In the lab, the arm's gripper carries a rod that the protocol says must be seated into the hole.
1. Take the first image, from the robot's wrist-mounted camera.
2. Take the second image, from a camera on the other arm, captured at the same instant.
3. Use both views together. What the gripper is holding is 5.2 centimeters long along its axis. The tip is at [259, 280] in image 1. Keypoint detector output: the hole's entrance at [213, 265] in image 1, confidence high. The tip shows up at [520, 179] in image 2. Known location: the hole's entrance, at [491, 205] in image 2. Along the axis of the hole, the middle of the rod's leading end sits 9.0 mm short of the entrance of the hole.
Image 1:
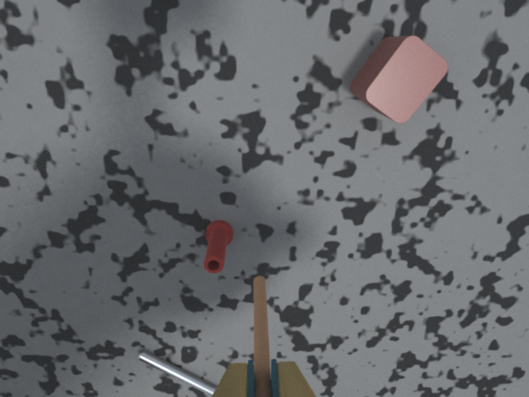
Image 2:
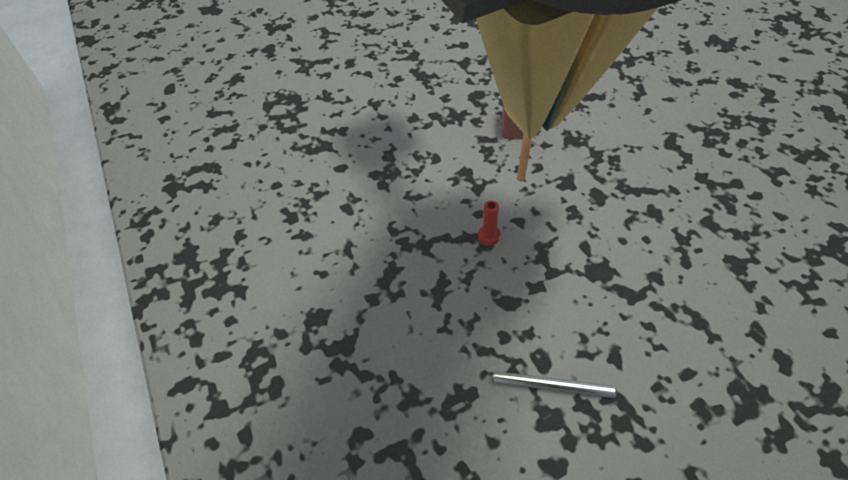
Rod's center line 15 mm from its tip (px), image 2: [524, 156]
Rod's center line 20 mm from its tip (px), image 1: [260, 324]
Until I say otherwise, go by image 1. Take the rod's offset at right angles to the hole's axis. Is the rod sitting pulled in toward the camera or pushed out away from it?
Pulled in toward the camera, 1.8 mm.
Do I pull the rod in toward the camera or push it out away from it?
Push it out away from the camera, 1.8 mm.
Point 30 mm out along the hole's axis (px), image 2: [495, 160]
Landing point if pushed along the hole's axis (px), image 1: [259, 264]
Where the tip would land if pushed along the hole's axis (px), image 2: [519, 192]
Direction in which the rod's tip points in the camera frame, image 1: [-0.03, -0.42, 0.91]
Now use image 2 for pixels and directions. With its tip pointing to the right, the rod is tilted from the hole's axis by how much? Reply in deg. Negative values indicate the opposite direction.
-1.2
